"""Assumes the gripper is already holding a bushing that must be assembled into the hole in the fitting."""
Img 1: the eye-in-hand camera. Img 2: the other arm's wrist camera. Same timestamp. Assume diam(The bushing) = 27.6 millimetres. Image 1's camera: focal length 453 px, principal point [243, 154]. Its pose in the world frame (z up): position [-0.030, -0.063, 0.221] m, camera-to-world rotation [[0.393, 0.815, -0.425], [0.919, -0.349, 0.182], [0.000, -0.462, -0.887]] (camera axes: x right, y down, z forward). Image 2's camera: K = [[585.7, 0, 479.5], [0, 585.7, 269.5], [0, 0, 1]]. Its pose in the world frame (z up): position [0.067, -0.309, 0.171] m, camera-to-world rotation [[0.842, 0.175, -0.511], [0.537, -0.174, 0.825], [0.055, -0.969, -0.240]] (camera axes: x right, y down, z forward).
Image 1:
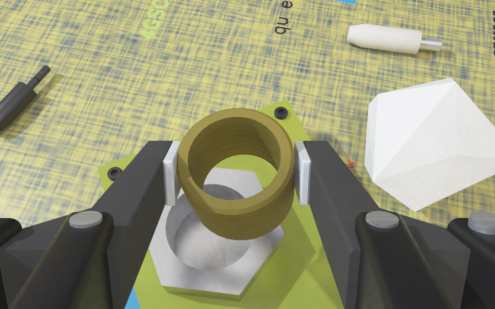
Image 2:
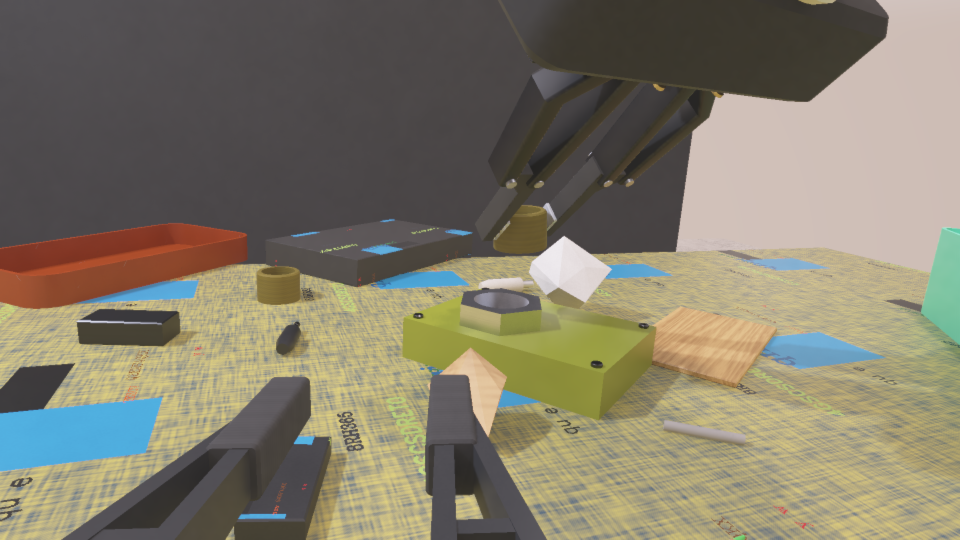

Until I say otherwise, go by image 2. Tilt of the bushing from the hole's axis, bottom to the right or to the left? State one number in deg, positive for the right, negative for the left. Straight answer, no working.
4.6

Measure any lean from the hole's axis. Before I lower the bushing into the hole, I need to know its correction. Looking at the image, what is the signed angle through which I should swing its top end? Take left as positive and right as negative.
-4.6°

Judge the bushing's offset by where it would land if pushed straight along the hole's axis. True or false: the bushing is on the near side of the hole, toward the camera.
False

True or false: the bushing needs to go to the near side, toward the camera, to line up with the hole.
True

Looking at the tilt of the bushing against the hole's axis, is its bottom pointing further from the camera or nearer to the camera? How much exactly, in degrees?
3.3° further
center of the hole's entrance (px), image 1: [210, 225]
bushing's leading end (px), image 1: [242, 190]
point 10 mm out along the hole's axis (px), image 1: [208, 214]
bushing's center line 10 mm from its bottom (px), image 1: [238, 174]
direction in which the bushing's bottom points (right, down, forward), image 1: [0.10, 0.46, 0.88]
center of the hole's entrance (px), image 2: [501, 300]
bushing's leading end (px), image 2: [520, 246]
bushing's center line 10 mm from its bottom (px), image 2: [519, 228]
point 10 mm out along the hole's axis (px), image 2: [502, 281]
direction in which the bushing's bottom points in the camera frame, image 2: [0.03, 0.96, 0.29]
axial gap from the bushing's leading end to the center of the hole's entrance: 2.77 cm
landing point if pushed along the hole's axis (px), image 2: [516, 297]
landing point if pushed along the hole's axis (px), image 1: [242, 224]
